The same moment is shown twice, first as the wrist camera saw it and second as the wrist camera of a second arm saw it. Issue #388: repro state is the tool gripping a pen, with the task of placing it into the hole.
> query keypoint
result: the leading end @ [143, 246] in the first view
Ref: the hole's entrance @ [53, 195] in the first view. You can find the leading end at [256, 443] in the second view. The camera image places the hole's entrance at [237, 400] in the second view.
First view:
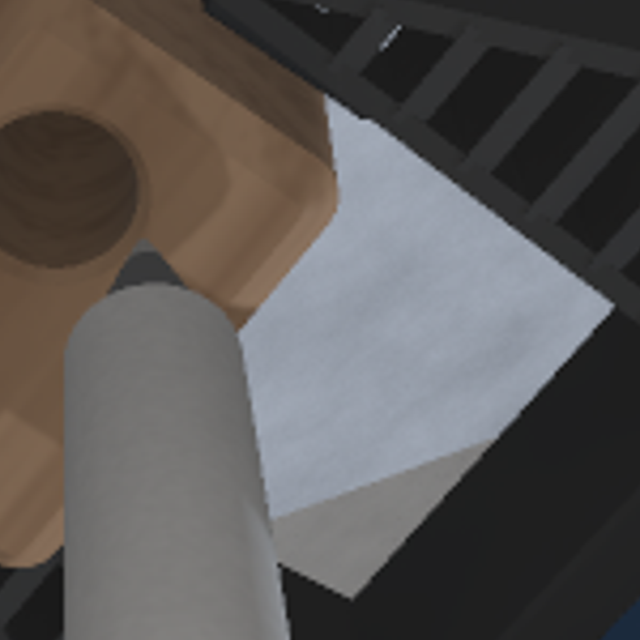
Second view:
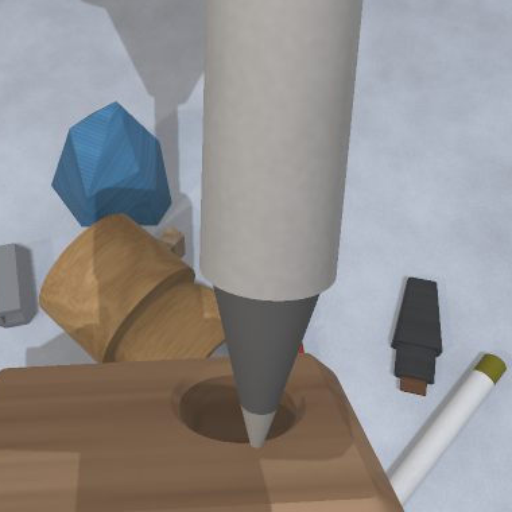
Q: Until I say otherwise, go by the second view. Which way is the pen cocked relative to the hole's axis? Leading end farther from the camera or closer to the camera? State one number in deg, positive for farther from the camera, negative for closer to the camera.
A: +2
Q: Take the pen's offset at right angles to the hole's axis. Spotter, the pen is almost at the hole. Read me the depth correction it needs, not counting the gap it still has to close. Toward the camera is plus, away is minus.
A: -6 mm
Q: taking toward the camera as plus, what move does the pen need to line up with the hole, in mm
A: -6 mm
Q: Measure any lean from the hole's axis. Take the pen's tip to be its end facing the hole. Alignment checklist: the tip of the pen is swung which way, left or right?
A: left
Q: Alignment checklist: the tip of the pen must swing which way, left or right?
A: right
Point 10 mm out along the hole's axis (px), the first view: [43, 263]
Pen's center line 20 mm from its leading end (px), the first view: [156, 396]
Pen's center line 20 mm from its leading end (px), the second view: [269, 223]
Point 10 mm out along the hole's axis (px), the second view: [236, 302]
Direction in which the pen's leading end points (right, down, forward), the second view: [0.01, 0.94, 0.35]
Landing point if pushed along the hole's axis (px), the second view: [256, 445]
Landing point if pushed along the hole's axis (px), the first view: [143, 245]
